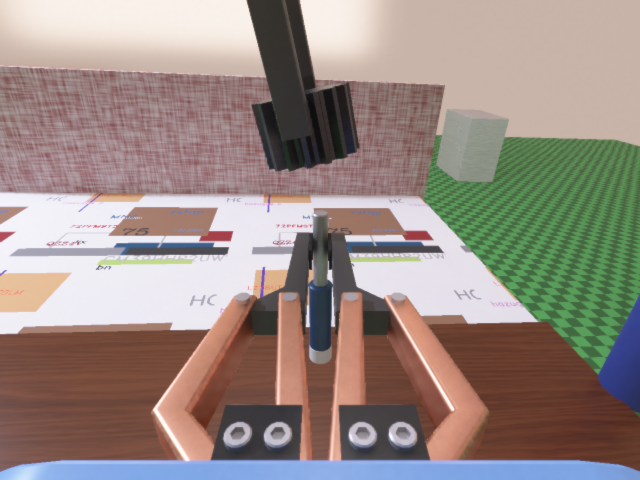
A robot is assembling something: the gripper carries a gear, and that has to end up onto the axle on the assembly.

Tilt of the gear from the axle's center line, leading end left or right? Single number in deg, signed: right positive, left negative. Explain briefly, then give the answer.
Leading end at [313, 156]
10 mm back along its center line: [307, 131]
If it were straight, that would be at [313, 130]
The difference has a component of 5.3 px left
At about 2.61 px/mm, that's 5.3 / 2.61 = 2.0 mm
Its back end leans asin(2.0 / 10) = 12° that way, so its leading end points right
Final answer: 12
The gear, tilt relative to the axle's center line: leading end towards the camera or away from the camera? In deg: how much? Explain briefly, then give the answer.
Leading end at [313, 156]
10 mm back along its center line: [307, 131]
If it were straight, that would be at [313, 130]
The difference has a component of 0.2 px away from the camera
At about 0.49 px/mm, that's 0.2 / 0.49 = 0.4 mm
Its back end leans asin(0.4 / 10) = 2° that way, so its leading end points towards the camera
Final answer: 2 deg towards
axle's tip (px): [320, 212]
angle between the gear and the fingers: 0 deg
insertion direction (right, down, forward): [0.00, 0.89, 0.46]
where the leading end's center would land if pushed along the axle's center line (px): [313, 216]
